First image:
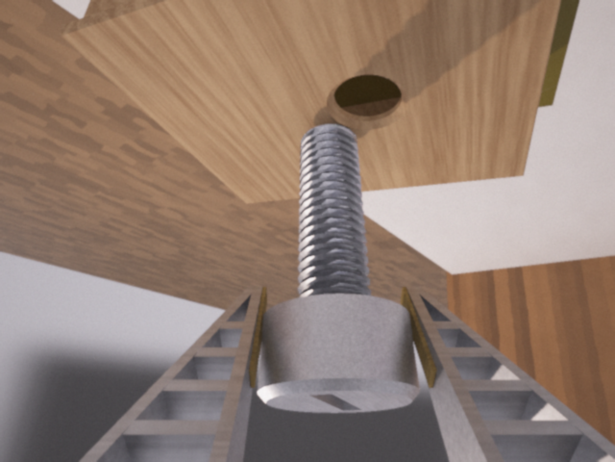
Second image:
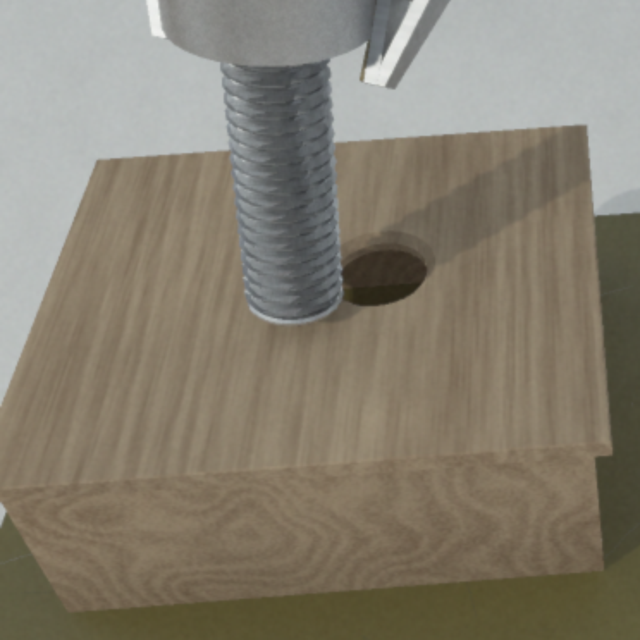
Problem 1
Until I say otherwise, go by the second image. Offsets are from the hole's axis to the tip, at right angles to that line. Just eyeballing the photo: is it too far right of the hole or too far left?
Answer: It's too far left.

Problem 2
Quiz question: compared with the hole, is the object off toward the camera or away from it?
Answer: Toward it

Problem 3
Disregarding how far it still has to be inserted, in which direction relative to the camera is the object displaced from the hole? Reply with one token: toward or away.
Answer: toward

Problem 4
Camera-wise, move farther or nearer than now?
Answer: Farther

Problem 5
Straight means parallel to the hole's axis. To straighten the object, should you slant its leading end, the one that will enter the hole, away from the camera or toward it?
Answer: away

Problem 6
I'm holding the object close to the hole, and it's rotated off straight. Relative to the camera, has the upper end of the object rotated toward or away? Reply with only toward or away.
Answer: away

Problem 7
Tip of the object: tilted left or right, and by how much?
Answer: Left by 9.2°

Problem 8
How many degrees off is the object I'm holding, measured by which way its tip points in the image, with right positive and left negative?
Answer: -9.2°
